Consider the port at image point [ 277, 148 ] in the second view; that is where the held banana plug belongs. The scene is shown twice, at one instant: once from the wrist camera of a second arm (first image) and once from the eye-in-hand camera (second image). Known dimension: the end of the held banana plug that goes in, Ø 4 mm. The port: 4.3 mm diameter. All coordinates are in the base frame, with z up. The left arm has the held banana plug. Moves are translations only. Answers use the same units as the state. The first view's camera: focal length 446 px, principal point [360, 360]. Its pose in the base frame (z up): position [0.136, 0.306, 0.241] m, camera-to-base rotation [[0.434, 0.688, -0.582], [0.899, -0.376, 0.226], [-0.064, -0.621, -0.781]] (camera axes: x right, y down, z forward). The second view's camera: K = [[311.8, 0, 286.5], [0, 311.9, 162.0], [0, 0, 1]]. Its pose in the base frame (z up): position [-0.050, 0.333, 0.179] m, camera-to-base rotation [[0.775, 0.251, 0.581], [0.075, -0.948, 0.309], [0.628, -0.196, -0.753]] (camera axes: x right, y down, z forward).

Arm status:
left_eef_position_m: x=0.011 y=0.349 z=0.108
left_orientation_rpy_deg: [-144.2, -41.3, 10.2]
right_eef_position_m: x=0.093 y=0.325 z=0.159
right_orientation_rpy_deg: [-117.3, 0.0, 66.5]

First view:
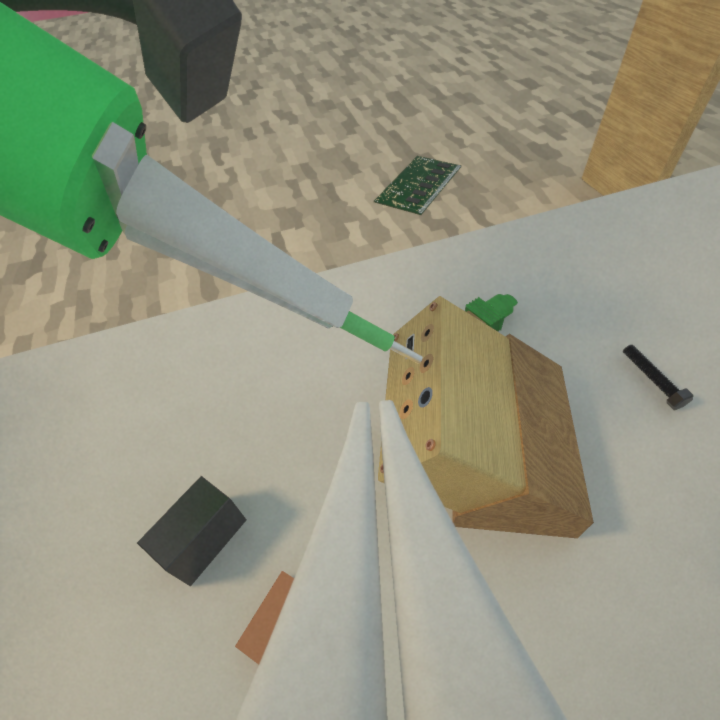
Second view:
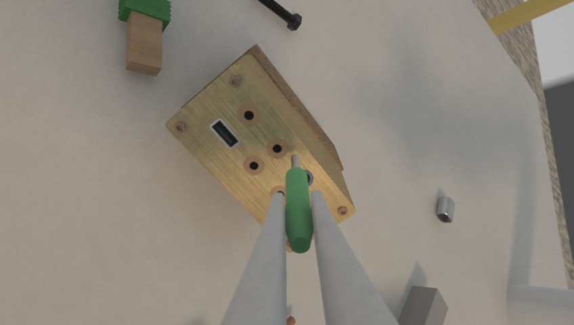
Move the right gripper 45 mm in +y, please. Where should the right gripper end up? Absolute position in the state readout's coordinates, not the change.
x=0.093 y=0.370 z=0.159
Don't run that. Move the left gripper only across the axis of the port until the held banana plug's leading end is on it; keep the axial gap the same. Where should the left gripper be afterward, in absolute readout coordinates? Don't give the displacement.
x=0.004 y=0.349 z=0.104
